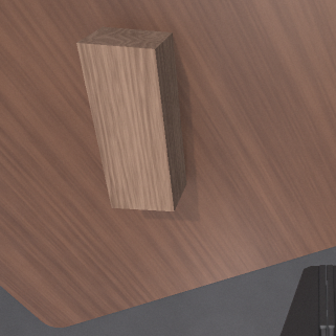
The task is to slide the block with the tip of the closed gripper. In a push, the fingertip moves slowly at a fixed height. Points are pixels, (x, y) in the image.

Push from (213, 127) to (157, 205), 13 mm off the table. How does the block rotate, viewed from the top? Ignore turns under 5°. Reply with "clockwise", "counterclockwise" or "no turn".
clockwise
